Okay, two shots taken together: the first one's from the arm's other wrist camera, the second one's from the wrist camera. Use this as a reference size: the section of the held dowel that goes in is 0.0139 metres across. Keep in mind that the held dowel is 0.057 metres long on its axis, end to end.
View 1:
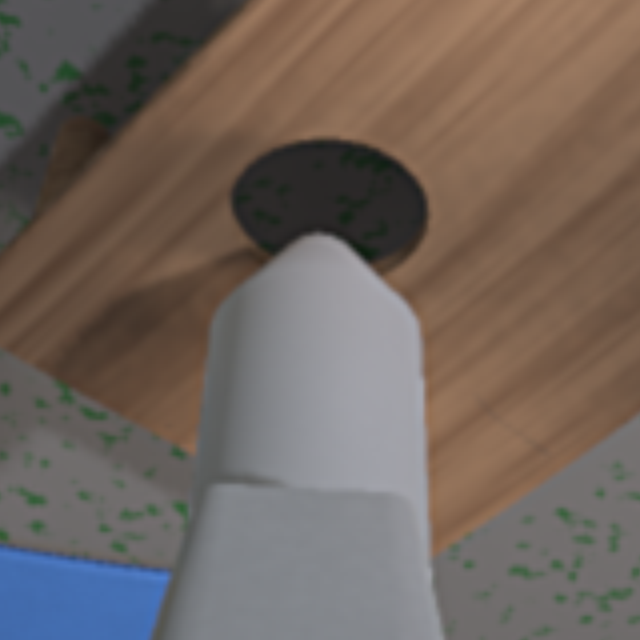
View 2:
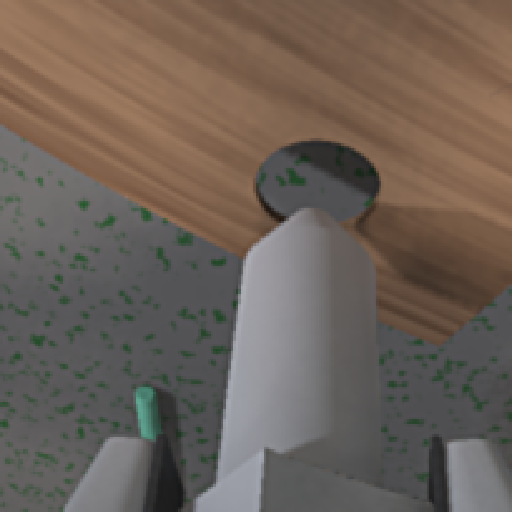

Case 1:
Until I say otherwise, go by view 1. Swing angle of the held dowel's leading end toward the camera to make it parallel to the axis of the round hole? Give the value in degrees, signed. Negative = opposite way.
0
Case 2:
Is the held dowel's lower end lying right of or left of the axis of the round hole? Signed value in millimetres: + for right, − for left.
-0.5
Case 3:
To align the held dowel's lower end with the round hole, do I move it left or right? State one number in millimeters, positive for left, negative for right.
-0.5
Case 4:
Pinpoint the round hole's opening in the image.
[328, 215]
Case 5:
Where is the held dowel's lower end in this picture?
[319, 258]
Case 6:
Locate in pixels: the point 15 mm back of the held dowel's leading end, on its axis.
[312, 415]
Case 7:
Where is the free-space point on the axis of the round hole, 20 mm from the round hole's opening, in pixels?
[321, 416]
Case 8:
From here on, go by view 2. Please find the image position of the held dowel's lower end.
[312, 222]
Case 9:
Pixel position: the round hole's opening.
[318, 189]
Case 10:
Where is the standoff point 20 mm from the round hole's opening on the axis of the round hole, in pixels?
[312, 314]
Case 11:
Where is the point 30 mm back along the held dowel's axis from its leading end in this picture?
[301, 441]
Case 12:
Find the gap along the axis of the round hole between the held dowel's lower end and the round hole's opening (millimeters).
5.4 mm
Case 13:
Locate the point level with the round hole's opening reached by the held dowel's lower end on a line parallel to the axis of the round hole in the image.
[313, 192]
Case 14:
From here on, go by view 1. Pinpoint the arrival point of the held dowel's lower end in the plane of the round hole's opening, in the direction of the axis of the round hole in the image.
[321, 210]
